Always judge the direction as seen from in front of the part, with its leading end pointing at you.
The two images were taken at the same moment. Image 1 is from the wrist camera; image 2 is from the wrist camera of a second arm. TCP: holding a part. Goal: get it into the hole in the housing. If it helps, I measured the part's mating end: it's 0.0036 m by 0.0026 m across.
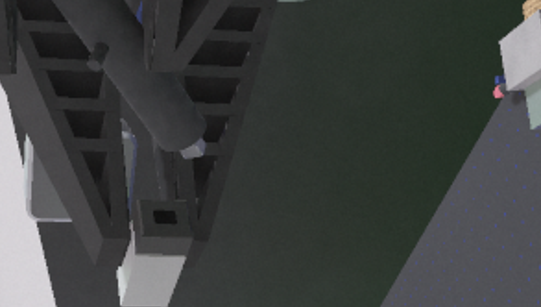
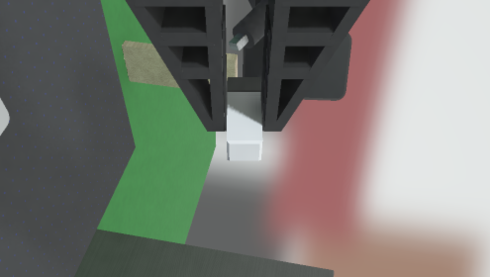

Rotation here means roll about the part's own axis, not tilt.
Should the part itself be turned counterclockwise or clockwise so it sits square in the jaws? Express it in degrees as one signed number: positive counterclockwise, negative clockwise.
-23
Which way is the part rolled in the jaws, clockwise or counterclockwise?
counterclockwise
